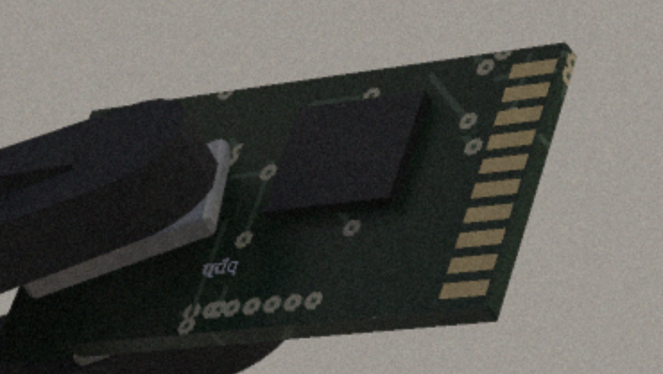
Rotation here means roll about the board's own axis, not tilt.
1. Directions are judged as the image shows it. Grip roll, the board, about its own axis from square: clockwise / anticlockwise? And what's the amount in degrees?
Anticlockwise, 17°
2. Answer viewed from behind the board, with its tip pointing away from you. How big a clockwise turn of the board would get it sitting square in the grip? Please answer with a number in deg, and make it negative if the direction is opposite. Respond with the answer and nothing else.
-17
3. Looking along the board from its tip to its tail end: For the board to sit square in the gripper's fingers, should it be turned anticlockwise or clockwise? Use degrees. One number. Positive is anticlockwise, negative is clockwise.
-17
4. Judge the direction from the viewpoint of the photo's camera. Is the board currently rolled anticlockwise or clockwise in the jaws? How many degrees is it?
Anticlockwise, 17°
